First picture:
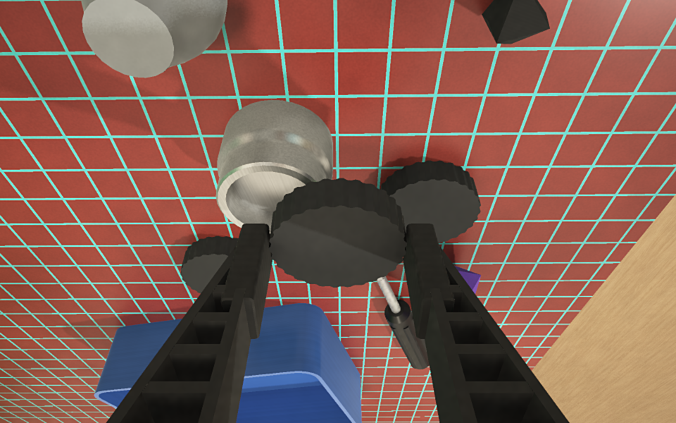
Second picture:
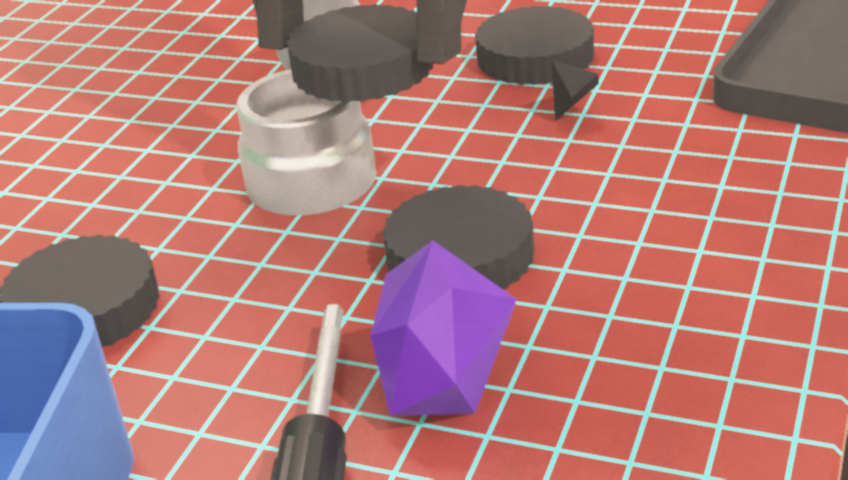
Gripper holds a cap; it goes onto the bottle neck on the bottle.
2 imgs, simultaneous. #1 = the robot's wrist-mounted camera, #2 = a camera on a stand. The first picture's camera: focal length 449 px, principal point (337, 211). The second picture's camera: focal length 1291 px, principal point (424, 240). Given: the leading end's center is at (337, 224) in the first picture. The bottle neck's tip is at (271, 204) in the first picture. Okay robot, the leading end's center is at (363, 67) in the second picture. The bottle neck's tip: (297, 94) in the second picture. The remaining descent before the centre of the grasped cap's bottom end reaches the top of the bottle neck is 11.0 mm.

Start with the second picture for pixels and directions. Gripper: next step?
Shift the cap 0.022 m to the left and 0.010 m away from the viewer. Then push it straight on.
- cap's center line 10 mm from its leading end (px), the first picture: (337, 248)
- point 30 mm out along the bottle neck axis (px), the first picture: (262, 275)
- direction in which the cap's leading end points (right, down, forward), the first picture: [0.00, -0.76, 0.65]
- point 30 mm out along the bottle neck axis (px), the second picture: (282, 8)
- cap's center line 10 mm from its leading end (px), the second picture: (359, 38)
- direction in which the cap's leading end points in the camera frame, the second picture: [0.09, 0.82, 0.56]
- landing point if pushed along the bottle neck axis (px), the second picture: (367, 99)
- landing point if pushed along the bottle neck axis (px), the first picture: (337, 200)
